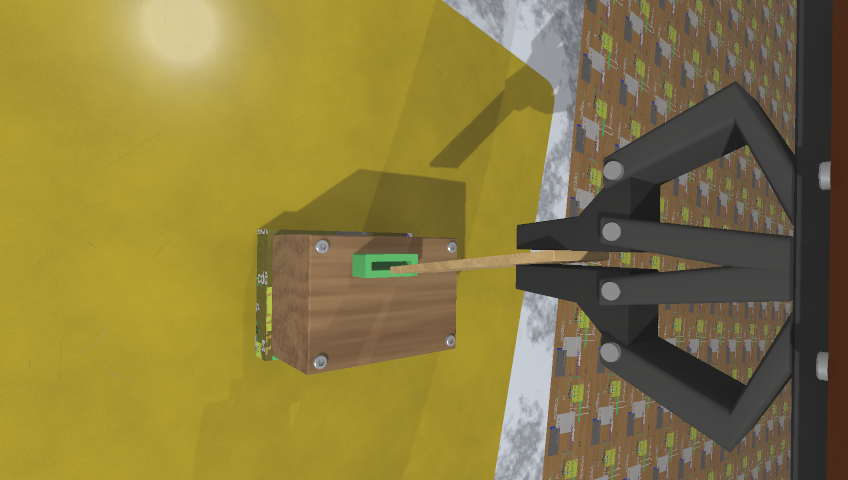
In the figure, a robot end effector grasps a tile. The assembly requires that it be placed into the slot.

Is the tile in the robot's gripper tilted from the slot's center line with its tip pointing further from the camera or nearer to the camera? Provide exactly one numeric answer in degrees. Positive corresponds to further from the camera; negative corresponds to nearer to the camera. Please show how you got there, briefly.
Tip at (412, 269)
50 mm back along its center line: (483, 263)
If it were straight, that would be at (496, 277)
The difference has a component of 12.4 px nearer to the camera
At about 1.93 px/mm, that's 12.4 / 1.93 = 6.4 mm
Its tail end leans asin(6.4 / 50) = 7° that way, so its tip points further from the camera
Answer: 7
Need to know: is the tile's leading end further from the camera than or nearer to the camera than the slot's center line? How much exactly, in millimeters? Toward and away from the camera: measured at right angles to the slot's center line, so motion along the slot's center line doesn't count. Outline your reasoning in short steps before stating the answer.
Tip at (412, 269), slot at (392, 265)
Gap along the axis ≈ 21.5 mm
Pushed straight in, it lands at (385, 267)
Its miss has a component of 6.7 px nearer to the camera
Scale that way ≈ 1.7 px/mm
Offset = 6.7 / 1.7 = 3.9 mm
Answer: 3.9 mm nearer
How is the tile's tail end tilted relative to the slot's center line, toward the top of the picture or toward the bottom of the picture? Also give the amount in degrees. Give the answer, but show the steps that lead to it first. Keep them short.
Tip at (412, 269)
50 mm back along its center line: (483, 263)
If it were straight, that would be at (496, 277)
The difference has a component of 12.7 px toward the top of the picture
At about 2.8 px/mm, that's 12.7 / 2.8 = 4.5 mm
Its tail end leans asin(4.5 / 50) = 5° that way, so its tip points toward the bottom of the picture
Answer: 5 deg up
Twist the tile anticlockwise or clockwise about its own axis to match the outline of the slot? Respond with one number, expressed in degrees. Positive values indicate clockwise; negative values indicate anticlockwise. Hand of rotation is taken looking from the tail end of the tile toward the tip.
0
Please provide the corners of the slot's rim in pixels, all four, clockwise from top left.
(371, 261), (412, 261), (412, 269), (371, 270)
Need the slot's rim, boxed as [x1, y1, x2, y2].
[371, 261, 412, 270]
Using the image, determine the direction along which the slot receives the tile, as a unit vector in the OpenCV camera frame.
[-0.62, -0.01, 0.78]
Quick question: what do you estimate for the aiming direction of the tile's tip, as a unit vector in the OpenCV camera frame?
[-0.52, 0.10, 0.85]
